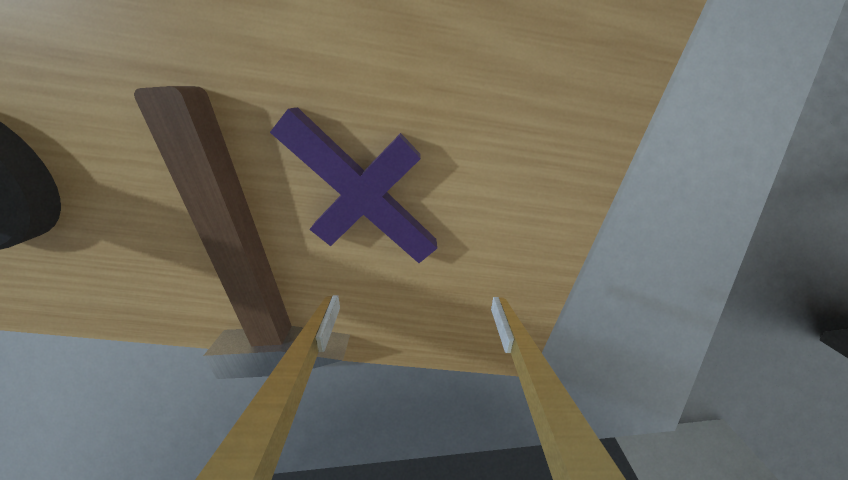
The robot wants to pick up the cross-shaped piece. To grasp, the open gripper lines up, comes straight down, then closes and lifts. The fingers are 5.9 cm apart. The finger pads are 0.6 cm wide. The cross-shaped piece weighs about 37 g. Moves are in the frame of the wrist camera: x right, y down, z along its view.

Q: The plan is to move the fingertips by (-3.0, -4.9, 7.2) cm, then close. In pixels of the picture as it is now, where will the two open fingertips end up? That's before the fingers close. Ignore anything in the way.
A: (324, 200) and (417, 202)

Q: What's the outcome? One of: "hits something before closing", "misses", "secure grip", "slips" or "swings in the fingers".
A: secure grip

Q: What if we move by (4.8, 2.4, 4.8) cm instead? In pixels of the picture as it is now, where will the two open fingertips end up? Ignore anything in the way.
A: (452, 327) and (558, 327)

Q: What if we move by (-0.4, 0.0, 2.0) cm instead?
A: (342, 292) and (472, 293)
